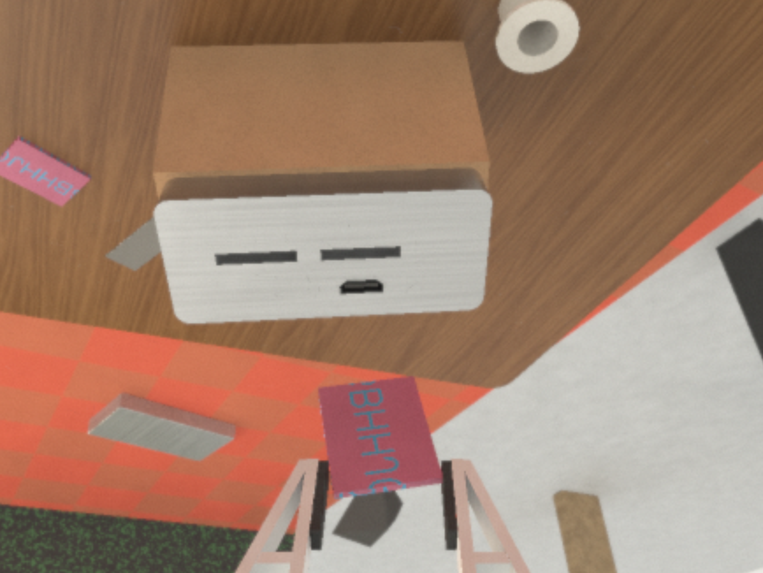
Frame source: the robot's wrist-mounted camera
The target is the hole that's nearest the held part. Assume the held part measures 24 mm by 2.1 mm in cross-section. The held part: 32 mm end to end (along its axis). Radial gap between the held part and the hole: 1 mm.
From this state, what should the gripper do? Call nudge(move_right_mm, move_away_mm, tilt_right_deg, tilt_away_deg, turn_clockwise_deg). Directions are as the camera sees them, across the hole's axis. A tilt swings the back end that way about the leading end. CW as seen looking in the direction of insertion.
nudge(1.9, 2.3, -5, -5, 0)
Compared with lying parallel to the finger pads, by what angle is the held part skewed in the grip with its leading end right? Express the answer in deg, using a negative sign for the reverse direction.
-11
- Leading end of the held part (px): (366, 384)
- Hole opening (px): (360, 253)
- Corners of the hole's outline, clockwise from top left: (320, 249), (400, 246), (400, 257), (320, 260)
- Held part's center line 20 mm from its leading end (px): (379, 446)
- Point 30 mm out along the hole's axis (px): (366, 305)
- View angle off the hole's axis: 30 degrees
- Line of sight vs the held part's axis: 46 degrees
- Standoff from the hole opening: 67.9 mm
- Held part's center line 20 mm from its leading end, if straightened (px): (371, 441)
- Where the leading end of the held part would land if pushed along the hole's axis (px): (354, 247)
